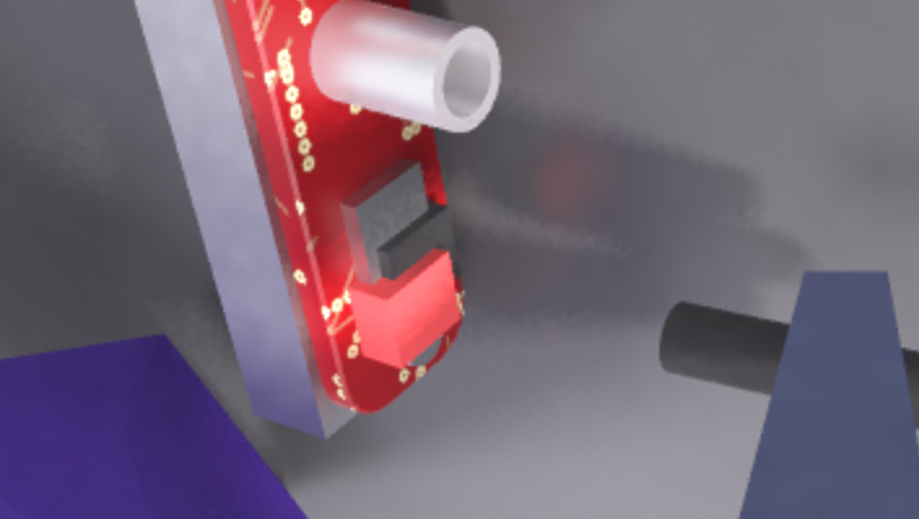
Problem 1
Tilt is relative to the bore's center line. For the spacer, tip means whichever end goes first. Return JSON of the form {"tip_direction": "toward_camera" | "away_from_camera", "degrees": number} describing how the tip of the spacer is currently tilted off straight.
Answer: {"tip_direction": "toward_camera", "degrees": 4.0}
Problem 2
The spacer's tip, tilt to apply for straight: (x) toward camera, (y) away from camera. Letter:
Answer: y
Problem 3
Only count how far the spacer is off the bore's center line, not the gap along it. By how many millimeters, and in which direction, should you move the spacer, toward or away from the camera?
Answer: 5 mm toward the camera
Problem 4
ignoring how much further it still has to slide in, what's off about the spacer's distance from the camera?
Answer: it's too far
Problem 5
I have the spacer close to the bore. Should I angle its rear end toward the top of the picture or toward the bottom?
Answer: Bottom
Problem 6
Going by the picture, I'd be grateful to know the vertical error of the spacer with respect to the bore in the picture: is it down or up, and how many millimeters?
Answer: Down, 19 mm
